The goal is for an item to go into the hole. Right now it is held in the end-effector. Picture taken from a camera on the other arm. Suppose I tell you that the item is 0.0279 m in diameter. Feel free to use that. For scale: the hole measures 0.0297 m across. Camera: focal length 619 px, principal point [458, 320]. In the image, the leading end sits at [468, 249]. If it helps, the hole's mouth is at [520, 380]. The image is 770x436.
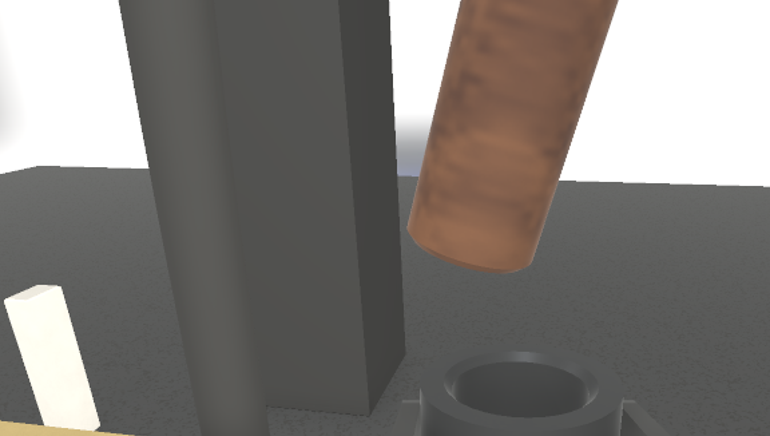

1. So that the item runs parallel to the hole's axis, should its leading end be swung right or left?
Right
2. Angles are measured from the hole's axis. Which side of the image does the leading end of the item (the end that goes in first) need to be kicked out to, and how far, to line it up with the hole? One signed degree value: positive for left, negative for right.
-15°
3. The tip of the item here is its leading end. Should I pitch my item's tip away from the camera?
No.
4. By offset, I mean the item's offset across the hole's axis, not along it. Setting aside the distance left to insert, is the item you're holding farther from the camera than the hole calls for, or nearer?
Farther
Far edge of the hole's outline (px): [518, 354]
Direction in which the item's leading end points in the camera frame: [-0.25, 0.88, 0.41]
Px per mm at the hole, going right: 4.6
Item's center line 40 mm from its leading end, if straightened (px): [469, 48]
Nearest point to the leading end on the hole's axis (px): [524, 259]
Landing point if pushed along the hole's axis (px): [467, 363]
